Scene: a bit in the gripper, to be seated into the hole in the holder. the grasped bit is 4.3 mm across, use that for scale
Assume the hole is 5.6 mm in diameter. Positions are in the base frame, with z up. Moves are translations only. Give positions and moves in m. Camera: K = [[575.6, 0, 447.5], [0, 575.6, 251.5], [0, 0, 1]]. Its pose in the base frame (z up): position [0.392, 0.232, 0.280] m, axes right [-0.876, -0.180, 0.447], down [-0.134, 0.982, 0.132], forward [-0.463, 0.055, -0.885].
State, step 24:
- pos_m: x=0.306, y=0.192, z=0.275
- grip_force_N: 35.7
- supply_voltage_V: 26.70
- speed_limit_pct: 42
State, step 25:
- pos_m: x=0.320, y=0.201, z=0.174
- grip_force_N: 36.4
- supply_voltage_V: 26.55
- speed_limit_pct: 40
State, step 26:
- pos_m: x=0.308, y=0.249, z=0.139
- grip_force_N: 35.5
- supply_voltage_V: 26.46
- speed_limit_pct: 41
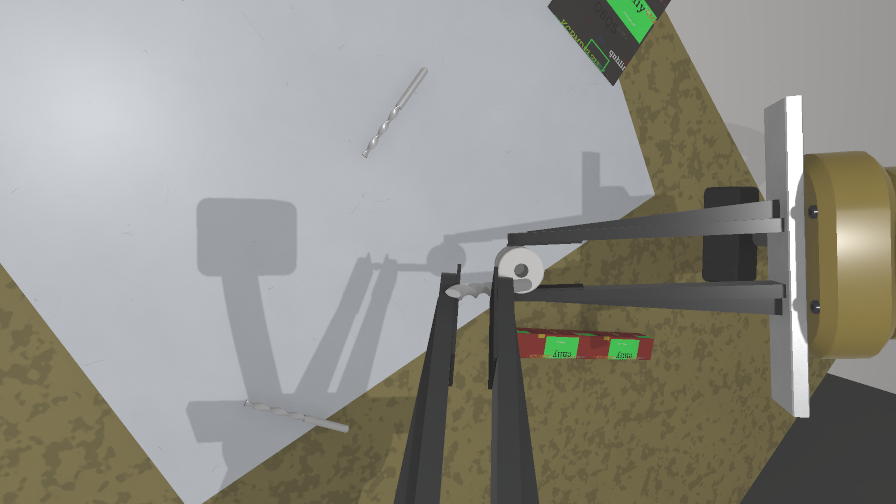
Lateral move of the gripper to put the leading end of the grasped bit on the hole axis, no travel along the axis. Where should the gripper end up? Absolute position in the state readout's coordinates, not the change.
x=0.308, y=0.246, z=0.139
